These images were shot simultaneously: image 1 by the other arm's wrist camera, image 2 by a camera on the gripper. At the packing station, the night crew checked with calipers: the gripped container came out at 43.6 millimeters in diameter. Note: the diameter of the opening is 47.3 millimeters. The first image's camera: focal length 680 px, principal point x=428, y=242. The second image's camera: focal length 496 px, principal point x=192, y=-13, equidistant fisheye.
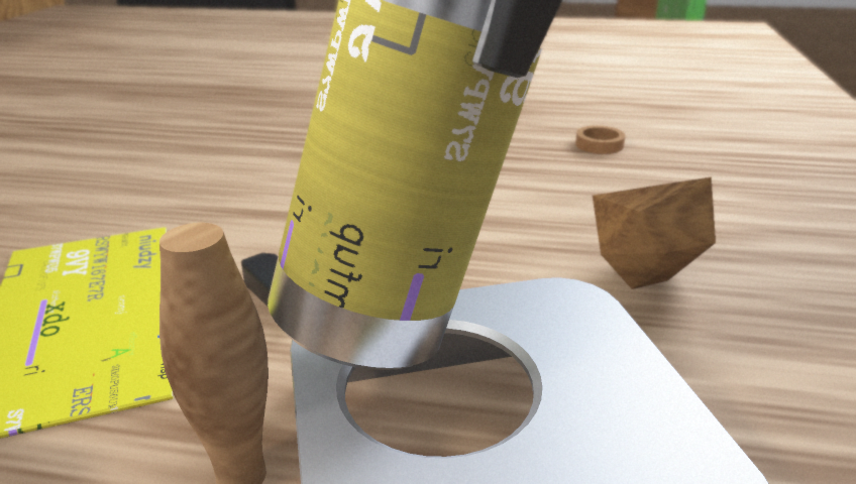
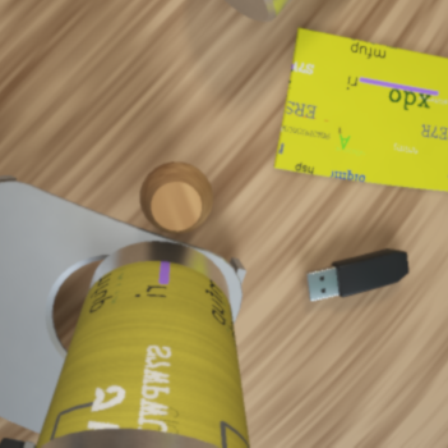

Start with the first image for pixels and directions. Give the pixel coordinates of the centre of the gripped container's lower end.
x=354, y=323

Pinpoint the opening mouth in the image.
x=439, y=379

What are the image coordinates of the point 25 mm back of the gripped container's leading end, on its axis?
x=381, y=232

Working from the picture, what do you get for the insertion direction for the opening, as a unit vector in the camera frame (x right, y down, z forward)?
[0.01, 0.87, 0.49]

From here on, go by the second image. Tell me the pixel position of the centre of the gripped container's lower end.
x=159, y=294

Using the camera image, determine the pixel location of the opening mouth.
x=117, y=322

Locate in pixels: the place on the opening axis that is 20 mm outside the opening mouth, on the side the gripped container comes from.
x=110, y=341

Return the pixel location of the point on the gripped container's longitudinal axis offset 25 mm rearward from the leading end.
x=155, y=343

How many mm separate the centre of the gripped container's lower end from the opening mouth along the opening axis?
14 mm

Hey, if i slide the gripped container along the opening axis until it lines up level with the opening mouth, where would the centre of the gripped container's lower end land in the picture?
x=161, y=284

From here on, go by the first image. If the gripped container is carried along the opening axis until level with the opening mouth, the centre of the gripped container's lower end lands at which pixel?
x=358, y=367

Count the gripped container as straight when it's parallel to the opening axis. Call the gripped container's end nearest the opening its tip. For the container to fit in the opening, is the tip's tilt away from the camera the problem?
No

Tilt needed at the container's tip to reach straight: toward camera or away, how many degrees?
Away, 8°

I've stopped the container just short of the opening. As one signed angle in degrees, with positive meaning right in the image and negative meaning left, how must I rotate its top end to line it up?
-18°

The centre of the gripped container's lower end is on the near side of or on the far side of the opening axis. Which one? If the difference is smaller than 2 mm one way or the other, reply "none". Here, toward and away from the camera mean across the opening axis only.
Far side
